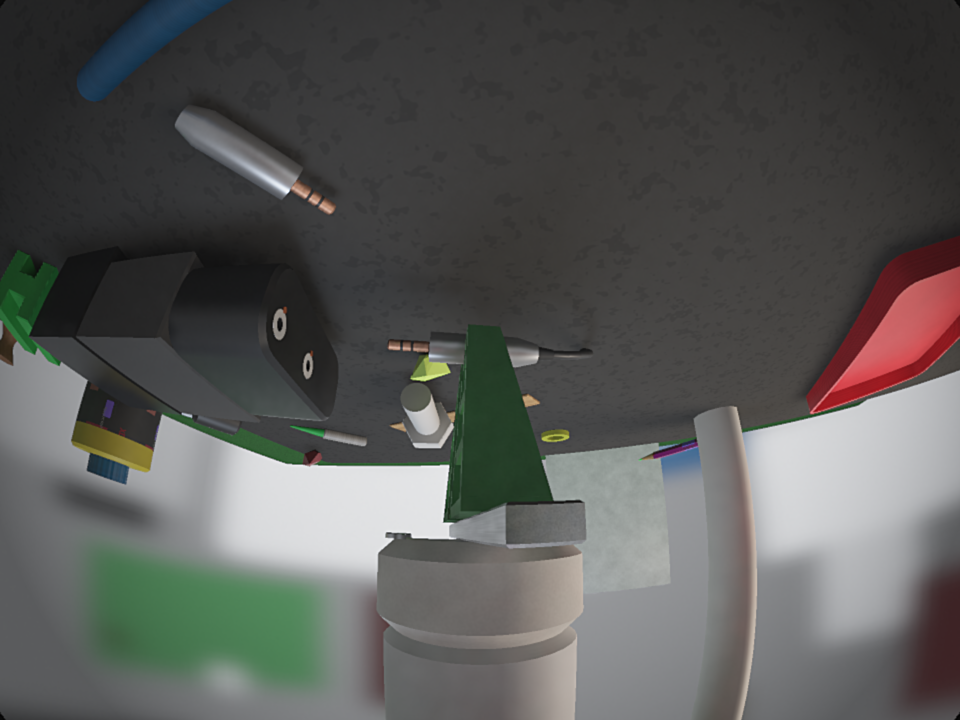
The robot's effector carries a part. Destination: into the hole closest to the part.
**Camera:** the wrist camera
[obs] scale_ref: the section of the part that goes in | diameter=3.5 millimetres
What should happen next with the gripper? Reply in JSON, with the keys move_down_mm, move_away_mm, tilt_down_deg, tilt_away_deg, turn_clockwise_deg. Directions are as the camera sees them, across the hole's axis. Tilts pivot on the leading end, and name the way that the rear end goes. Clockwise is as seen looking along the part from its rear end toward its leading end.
{"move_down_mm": 8.5, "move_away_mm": 2.4, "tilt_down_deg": -1, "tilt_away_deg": -2, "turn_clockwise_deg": 0}
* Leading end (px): (388, 344)
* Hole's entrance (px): (308, 365)
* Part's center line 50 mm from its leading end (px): (535, 353)
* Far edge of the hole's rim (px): (310, 365)
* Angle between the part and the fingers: 90 deg
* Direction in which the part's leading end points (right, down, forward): [-0.99, -0.06, -0.12]
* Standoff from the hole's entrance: 29 mm
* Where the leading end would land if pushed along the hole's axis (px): (306, 341)
